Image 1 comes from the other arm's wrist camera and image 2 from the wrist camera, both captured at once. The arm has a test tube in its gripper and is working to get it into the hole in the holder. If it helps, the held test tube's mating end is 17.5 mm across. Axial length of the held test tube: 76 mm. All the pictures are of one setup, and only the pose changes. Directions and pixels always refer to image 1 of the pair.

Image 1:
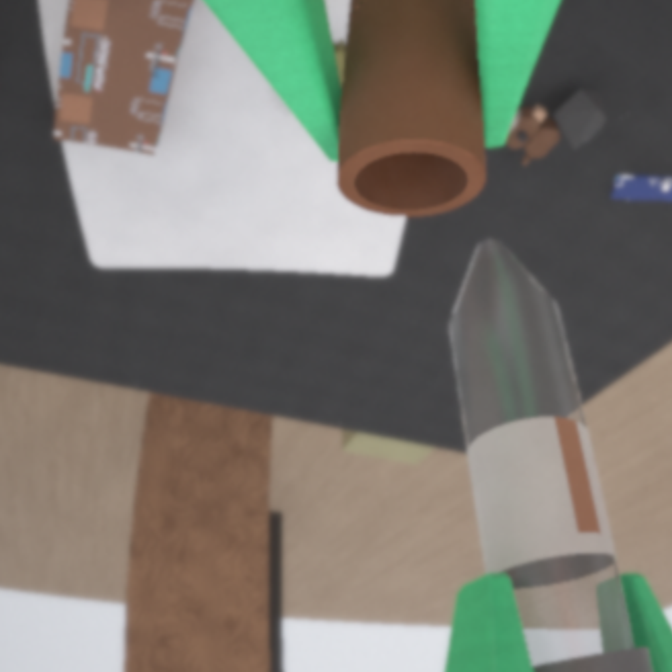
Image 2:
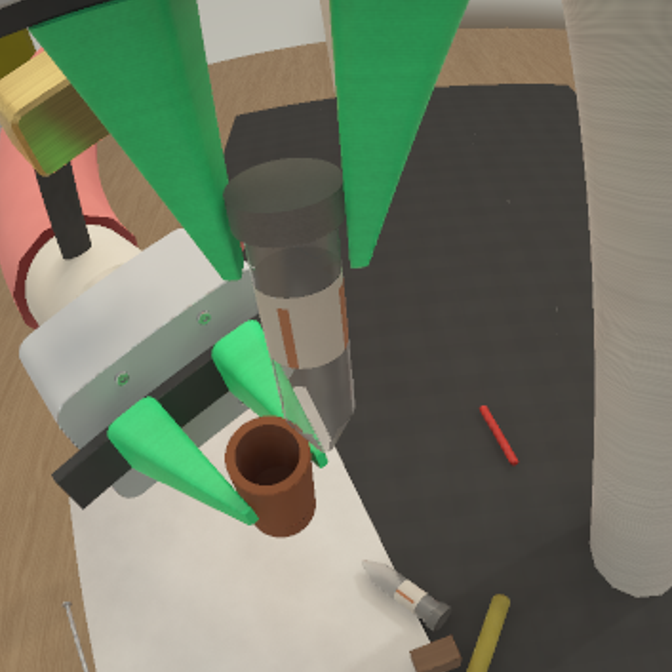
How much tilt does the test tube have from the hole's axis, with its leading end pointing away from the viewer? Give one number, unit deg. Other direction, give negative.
+16
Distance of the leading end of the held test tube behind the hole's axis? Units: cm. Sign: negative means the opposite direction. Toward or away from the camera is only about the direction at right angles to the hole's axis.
+1.0
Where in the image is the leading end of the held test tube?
(490, 247)

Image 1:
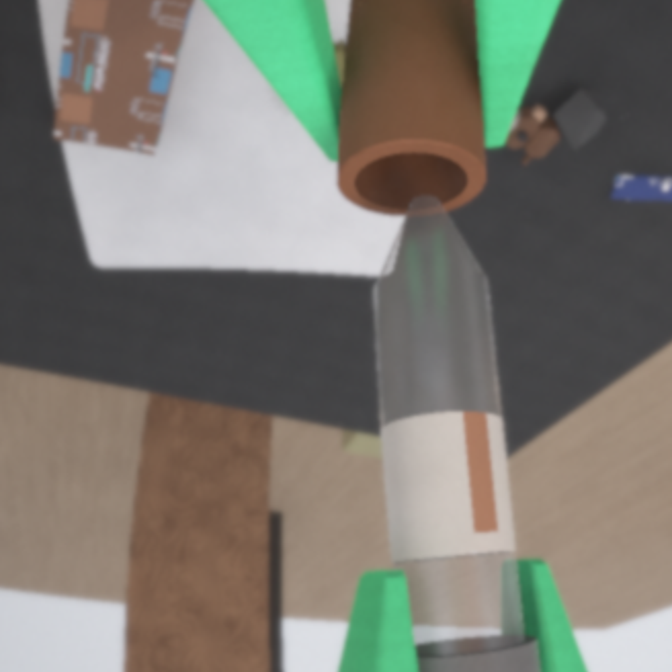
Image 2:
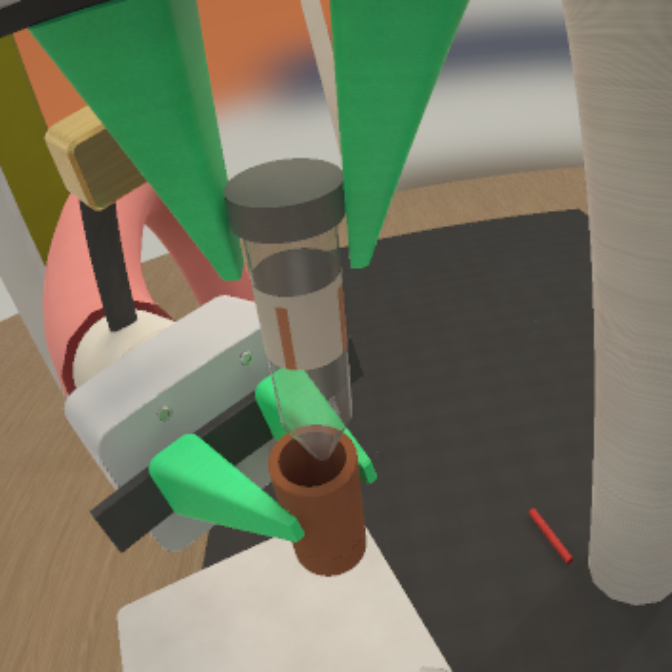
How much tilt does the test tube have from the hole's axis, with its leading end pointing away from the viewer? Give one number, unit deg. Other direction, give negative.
+2
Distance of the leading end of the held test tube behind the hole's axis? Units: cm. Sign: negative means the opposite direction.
+0.2
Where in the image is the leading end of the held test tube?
(425, 202)

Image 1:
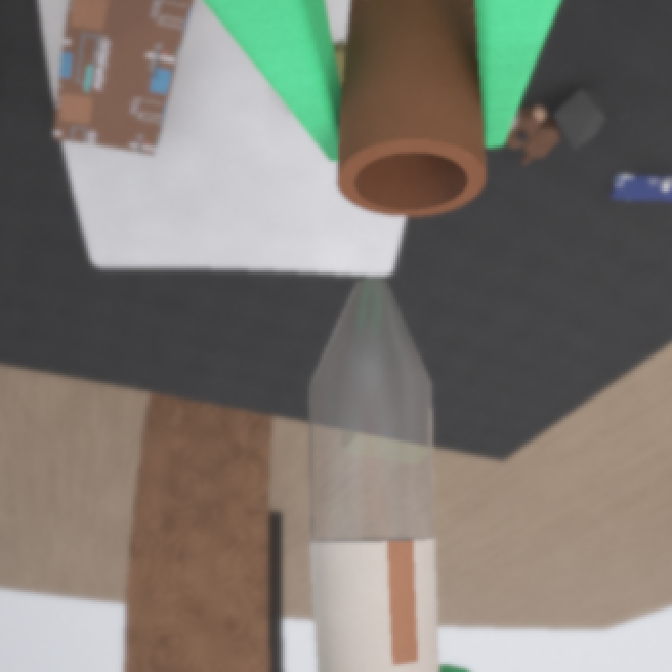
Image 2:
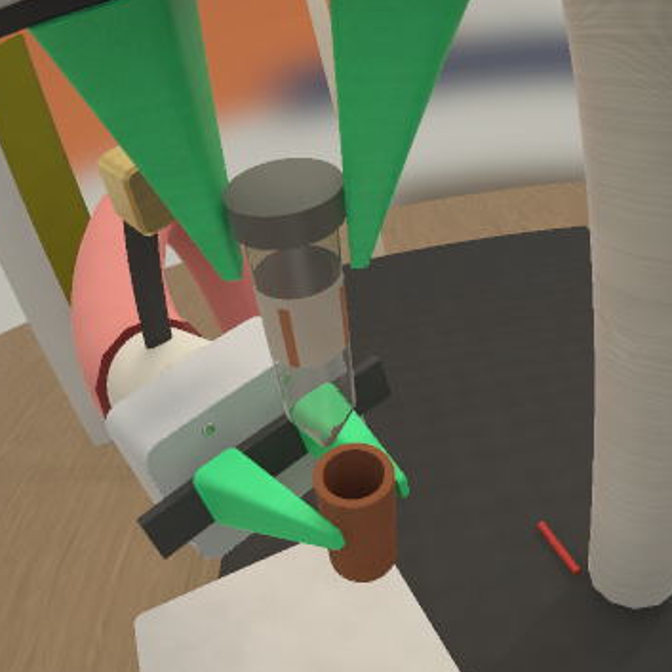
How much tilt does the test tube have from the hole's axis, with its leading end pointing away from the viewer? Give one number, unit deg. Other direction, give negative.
-2
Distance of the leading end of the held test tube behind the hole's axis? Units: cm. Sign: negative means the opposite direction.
-0.1
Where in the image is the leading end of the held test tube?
(372, 282)
